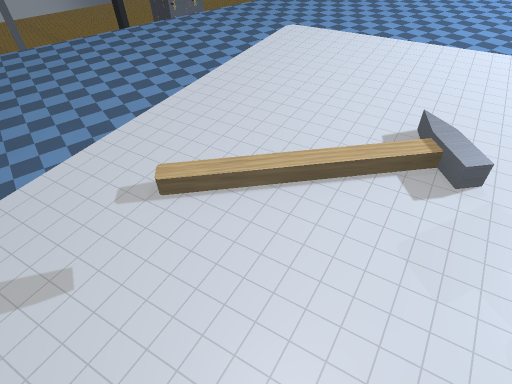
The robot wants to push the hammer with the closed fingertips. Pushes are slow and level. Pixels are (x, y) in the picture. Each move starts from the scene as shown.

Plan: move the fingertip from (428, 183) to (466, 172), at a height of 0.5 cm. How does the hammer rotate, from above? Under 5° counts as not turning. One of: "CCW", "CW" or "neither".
CCW

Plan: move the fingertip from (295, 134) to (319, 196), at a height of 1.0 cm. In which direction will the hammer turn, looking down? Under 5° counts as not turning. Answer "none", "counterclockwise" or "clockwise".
counterclockwise

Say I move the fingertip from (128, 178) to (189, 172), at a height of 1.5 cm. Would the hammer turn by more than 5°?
No.

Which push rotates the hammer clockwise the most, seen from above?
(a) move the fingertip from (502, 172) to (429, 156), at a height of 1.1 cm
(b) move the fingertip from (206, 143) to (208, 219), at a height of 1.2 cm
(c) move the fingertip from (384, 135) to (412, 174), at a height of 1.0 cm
(a)

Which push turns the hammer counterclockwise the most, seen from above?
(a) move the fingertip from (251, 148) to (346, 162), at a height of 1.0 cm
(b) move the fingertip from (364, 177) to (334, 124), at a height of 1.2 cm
(a)
